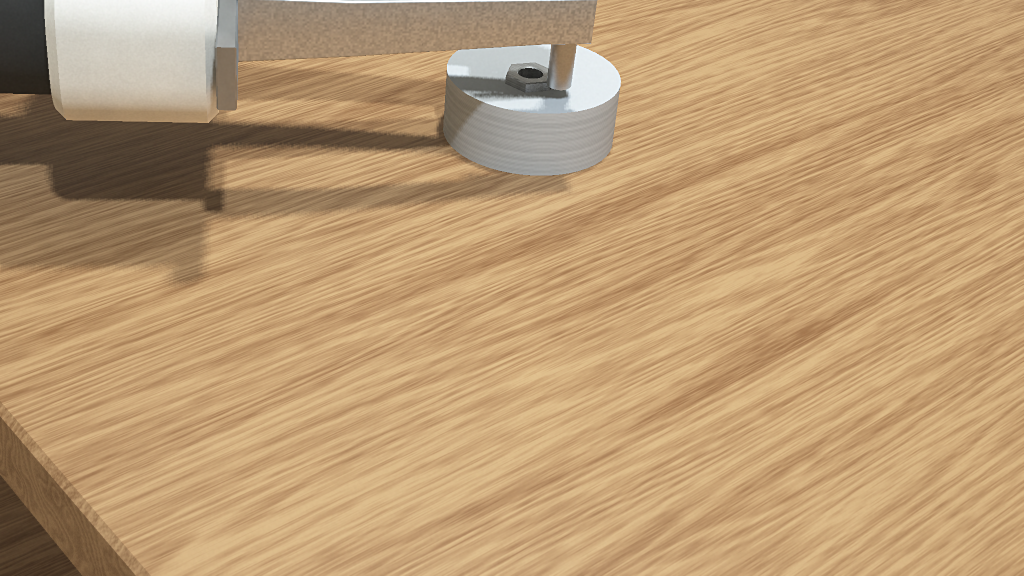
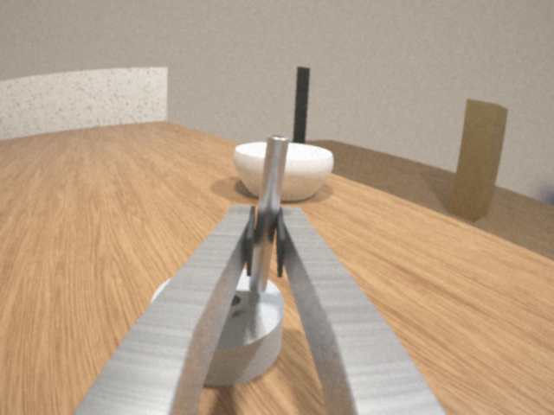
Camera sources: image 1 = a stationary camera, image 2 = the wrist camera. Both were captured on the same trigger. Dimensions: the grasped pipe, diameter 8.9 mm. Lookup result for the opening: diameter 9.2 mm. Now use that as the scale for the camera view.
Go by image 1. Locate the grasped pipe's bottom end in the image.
[558, 83]
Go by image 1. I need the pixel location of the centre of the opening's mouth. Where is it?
[530, 72]
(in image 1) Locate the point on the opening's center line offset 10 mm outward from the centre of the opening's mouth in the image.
[533, 47]
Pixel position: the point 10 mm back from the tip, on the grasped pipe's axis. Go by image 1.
[562, 59]
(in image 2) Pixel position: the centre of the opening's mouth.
[230, 299]
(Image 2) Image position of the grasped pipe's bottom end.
[257, 287]
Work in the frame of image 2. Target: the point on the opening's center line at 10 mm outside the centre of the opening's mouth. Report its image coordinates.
[230, 281]
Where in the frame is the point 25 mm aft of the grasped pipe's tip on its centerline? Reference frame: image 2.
[263, 242]
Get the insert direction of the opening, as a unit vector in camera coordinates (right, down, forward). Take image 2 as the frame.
[-0.05, 0.94, 0.34]
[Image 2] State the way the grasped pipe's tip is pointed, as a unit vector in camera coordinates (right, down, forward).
[-0.14, 0.93, 0.33]
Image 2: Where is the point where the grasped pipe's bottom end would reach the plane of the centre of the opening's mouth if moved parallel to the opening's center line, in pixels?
[257, 290]
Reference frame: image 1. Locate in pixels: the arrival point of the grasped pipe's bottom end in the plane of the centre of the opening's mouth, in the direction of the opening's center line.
[558, 87]
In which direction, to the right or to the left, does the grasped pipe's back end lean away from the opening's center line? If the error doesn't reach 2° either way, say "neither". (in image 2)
Right
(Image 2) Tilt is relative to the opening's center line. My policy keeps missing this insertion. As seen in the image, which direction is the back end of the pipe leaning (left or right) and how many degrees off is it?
Right, 5 degrees
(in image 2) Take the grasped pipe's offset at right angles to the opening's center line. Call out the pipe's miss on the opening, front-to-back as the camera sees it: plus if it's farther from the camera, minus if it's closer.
+7.4 mm
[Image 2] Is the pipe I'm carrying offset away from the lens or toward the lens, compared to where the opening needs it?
It's offset away from the lens.
